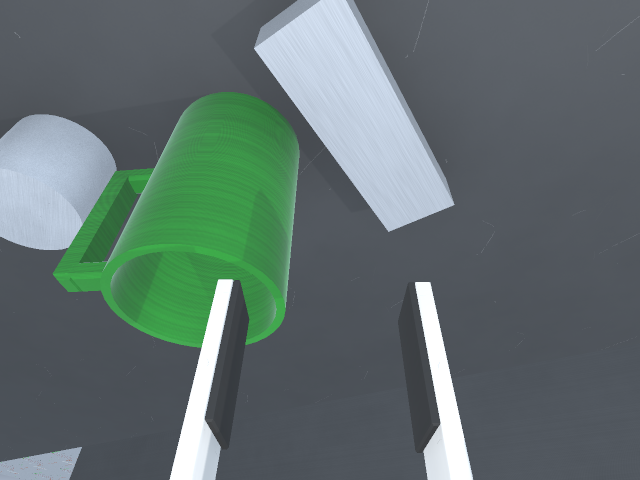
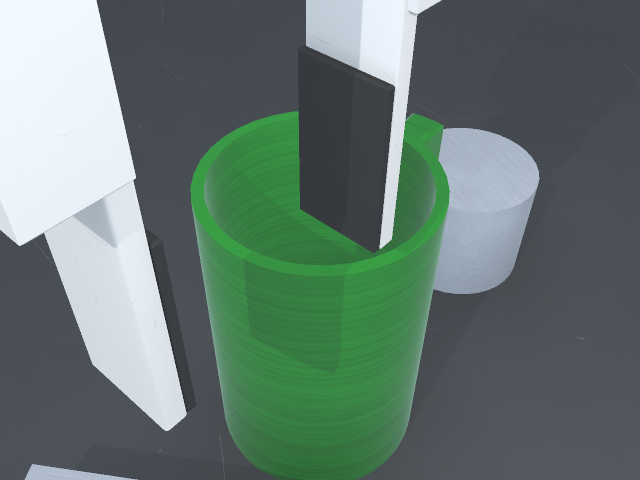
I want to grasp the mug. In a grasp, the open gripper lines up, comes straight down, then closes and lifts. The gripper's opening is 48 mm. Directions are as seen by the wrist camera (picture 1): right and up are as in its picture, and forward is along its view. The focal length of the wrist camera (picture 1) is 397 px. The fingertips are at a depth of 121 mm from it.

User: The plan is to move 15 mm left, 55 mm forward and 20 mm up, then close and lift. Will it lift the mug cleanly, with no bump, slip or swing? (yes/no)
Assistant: yes

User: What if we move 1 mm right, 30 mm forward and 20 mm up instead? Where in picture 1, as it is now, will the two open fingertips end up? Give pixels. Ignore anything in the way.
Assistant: (263, 235) and (389, 237)

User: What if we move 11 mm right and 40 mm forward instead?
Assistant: (289, 285) and (408, 287)

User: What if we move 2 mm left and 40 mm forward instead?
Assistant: (259, 285) and (377, 286)

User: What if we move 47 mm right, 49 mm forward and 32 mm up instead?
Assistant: (375, 208) and (487, 209)
